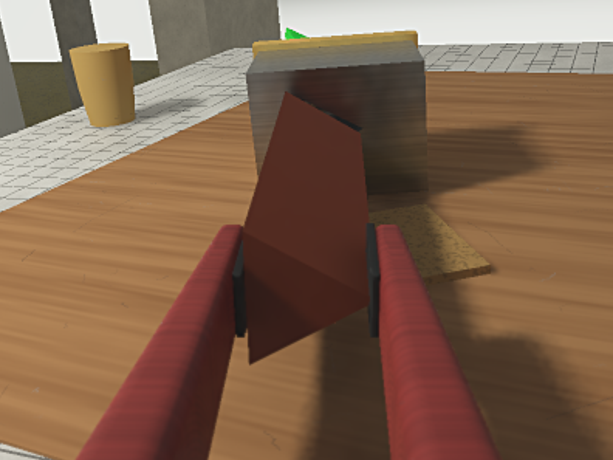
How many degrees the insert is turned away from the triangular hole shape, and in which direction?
4.2° clockwise
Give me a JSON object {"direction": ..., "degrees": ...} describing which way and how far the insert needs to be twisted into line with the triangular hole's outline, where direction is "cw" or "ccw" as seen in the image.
{"direction": "ccw", "degrees": 4.2}
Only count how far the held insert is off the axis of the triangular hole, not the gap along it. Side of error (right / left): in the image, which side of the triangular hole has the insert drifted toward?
Left
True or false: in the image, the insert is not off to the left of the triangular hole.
False
